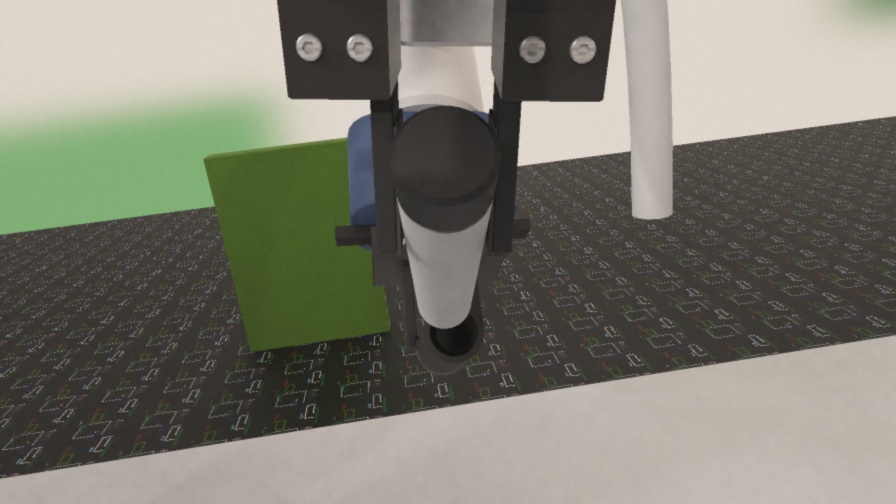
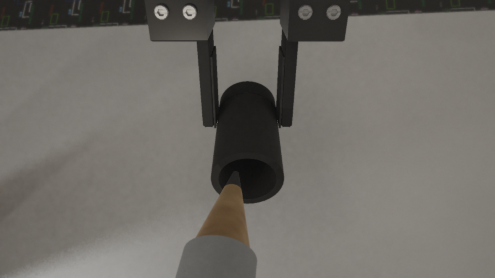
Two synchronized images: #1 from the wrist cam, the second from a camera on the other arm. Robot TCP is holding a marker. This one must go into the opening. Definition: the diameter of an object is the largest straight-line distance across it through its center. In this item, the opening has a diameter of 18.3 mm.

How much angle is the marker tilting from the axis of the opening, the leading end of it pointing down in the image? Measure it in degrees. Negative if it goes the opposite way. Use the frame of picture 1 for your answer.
-1
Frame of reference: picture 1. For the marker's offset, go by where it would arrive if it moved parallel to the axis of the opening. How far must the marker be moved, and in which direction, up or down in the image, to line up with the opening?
4.8 mm down
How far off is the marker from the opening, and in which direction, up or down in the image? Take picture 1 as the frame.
4.8 mm up
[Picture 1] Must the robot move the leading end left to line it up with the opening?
no
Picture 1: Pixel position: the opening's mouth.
(453, 332)
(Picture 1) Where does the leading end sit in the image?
(444, 318)
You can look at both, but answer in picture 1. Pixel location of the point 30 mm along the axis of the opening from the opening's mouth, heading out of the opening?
(465, 316)
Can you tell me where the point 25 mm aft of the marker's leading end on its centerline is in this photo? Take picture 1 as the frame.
(444, 304)
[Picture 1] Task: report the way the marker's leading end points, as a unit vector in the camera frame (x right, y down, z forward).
[-0.01, 0.30, 0.96]
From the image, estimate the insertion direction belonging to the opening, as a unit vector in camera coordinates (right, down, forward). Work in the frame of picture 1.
[-0.11, 0.30, 0.95]
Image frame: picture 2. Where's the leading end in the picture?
(235, 173)
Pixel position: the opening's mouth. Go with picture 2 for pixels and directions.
(247, 179)
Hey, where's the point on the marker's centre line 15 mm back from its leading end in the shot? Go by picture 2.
(228, 213)
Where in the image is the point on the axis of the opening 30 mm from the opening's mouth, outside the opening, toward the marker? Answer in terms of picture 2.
(247, 269)
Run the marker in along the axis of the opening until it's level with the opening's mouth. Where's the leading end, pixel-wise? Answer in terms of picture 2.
(236, 168)
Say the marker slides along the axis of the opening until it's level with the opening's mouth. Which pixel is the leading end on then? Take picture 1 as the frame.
(443, 319)
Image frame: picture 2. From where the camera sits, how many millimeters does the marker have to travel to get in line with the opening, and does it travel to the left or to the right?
3.6 mm, to the right
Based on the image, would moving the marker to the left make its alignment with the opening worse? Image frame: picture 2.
Yes
